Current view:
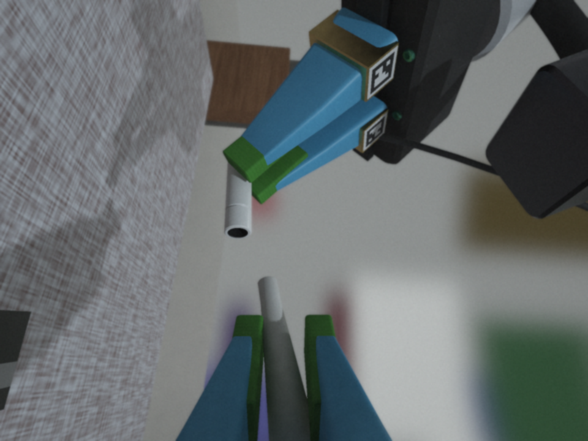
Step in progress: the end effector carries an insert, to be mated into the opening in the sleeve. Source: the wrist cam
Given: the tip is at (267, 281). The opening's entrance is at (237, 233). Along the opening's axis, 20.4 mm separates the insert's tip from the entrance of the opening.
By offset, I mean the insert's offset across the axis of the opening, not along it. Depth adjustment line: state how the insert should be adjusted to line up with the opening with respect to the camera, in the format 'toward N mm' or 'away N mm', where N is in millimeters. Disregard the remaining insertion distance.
away 3 mm
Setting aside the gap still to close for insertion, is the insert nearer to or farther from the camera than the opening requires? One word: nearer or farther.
nearer
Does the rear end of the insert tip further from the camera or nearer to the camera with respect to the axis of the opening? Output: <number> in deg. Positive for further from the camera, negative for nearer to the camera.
-9
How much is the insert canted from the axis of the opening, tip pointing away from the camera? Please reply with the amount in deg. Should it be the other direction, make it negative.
9
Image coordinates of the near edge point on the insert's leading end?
(267, 276)
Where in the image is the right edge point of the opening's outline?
(247, 232)
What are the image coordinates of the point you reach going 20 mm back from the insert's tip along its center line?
(276, 339)
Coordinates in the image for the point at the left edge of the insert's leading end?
(257, 282)
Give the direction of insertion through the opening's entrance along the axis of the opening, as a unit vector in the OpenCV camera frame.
[-0.07, -0.84, 0.54]
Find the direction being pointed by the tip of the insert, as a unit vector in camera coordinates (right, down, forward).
[-0.19, -0.74, 0.65]
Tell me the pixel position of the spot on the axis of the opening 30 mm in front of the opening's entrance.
(235, 313)
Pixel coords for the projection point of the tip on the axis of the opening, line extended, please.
(236, 285)
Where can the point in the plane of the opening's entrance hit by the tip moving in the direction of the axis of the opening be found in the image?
(265, 228)
